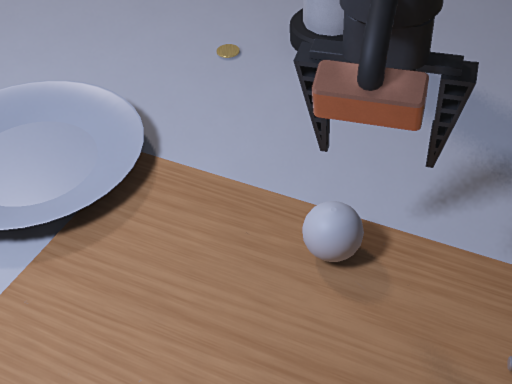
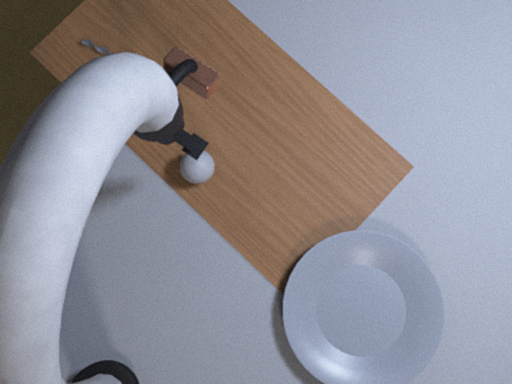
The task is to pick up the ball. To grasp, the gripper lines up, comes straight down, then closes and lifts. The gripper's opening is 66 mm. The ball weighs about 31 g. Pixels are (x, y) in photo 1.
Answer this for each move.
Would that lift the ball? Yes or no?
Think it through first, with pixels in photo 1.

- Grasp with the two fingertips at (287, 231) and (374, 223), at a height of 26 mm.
Way in: clear.
The fingers overlap it by 20 mm from their tips.
Width at the pads: 44 mm
Once gripped, the pads press on it about 10° from head-on.
Weight: about 31 g
Center of mass: (332, 231), 1 mm horizontally from the middle of where it's gripped
The pads can hold that.
Answer: Yes
